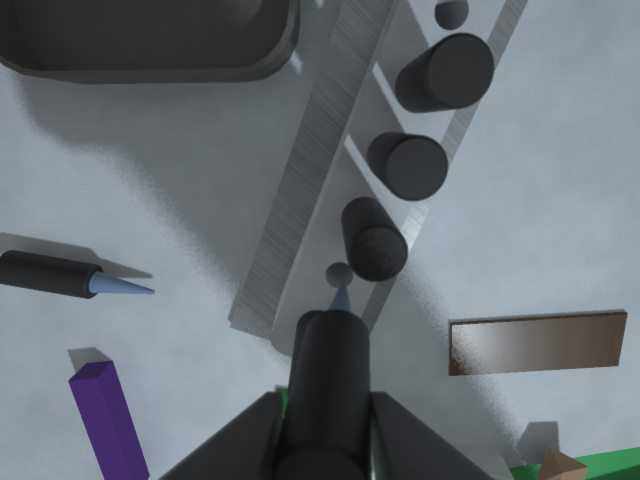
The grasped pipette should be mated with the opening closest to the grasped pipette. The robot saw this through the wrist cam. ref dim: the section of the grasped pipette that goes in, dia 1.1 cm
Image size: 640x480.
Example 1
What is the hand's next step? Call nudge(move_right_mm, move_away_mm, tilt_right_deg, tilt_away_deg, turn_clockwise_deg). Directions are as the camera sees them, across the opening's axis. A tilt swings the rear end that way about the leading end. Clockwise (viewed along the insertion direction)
nudge(-1.1, 5.8, 6, -4, 0)

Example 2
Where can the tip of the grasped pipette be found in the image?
(343, 285)

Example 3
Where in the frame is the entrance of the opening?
(339, 275)

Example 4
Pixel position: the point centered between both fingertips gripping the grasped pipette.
(326, 403)

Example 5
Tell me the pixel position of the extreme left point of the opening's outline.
(325, 276)

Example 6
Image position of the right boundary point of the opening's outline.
(353, 274)

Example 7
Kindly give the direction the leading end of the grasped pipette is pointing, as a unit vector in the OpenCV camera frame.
[0.10, -0.36, 0.93]

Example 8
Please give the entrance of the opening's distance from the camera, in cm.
16.1 cm

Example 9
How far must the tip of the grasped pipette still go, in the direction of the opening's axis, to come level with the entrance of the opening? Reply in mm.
23.8 mm

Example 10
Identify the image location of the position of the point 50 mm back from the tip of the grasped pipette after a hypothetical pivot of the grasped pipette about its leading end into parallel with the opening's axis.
(352, 372)

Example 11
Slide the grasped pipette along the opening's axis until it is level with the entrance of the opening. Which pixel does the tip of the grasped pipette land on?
(340, 262)
